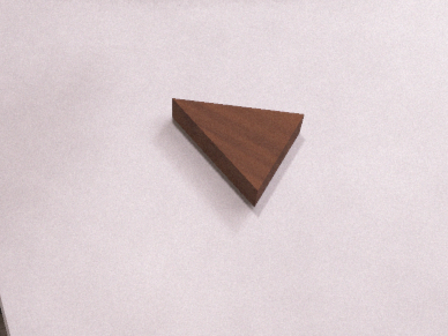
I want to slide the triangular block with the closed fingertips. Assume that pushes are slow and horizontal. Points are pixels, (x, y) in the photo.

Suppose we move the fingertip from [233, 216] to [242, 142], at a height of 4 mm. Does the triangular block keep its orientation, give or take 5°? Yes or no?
No
